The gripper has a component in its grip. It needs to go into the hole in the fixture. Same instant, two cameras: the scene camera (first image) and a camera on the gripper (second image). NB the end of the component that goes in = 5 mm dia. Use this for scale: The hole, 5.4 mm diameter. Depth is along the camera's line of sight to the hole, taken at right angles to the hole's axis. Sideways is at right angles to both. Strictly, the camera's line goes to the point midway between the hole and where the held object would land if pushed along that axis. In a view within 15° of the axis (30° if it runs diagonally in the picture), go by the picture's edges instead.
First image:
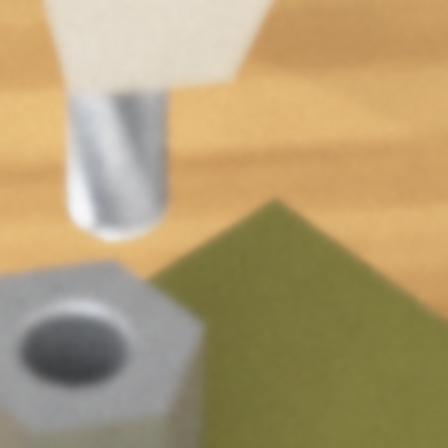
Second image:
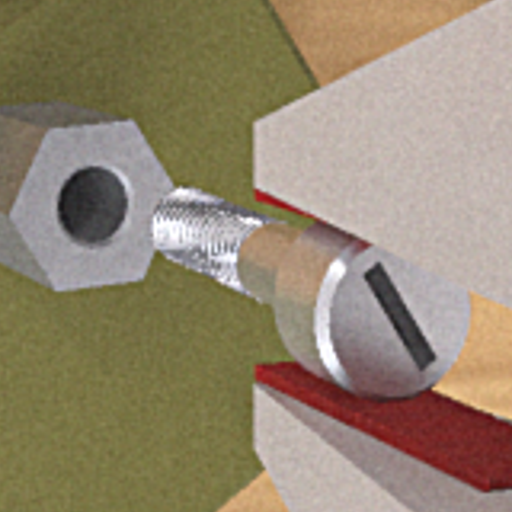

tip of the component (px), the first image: (118, 207)
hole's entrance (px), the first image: (74, 344)
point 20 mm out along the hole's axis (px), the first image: (78, 37)
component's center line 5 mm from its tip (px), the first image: (118, 132)
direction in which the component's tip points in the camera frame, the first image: [0.01, 0.70, 0.71]
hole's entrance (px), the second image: (95, 205)
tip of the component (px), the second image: (181, 222)
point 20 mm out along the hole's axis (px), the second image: (240, 260)
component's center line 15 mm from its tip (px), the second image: (300, 273)
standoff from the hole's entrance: 8.8 mm
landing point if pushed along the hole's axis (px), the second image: (122, 201)
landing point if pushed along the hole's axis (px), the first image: (116, 337)
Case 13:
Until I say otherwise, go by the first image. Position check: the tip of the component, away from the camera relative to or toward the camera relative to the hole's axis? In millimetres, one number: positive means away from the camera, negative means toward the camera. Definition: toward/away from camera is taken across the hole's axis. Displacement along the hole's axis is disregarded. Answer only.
0.5
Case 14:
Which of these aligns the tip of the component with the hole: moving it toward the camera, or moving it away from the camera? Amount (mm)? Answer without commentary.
0.5 mm toward
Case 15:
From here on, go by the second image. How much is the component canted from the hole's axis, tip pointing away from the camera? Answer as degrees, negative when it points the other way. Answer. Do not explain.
1
